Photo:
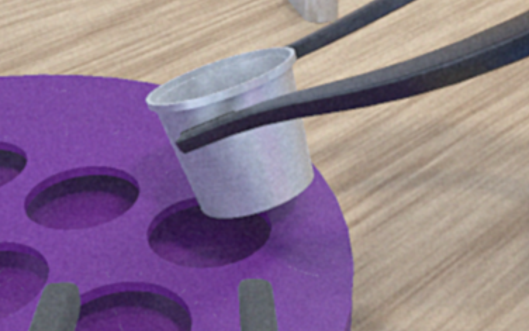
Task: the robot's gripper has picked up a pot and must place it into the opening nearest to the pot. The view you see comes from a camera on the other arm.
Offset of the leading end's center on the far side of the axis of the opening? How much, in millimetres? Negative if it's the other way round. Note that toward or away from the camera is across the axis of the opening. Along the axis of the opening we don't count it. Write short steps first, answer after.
Leading end at (257, 190), opening at (208, 229)
Gap along the axis ≈ 9.3 mm
Pushed straight in, it lands at (258, 216)
Its miss has a component of 8.9 px away from the camera
Scale that way ≈ 1.91 px/mm
Offset = 8.9 / 1.91 = 4.7 mm
=> 4.7
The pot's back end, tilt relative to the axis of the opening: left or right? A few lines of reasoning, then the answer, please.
Leading end at (257, 190)
30 mm back along its center line: (225, 94)
If it were straight, that would be at (252, 97)
The difference has a component of 25.5 px left
At about 3.61 px/mm, that's 25.5 / 3.61 = 7.1 mm
Its back end leans asin(7.1 / 30) = 14° that way, so its leading end points right
=> left
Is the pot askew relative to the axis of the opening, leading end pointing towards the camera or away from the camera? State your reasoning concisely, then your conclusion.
If it were straight, the pot would be seen about 57° from end-on
It's seen about 70° from end-on
Its back end leans 70 - 57 = 13° away from the camera, so its leading end points towards the camera
=> towards
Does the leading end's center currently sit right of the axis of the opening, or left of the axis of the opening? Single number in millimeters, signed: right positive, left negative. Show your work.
Leading end at (257, 190), opening at (208, 229)
Gap along the axis ≈ 9.3 mm
Pushed straight in, it lands at (258, 216)
Its miss has a component of 50.5 px right
Scale that way ≈ 3.32 px/mm
Offset = 50.5 / 3.32 = 15.2 mm
=> 15.2
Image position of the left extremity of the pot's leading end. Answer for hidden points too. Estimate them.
(202, 207)
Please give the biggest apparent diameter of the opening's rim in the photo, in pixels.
125
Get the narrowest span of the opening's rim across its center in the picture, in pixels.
72
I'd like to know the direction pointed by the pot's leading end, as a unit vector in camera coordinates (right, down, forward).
[0.30, 0.86, 0.40]
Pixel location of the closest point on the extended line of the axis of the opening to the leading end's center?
(206, 203)
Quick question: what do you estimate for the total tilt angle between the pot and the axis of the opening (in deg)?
19
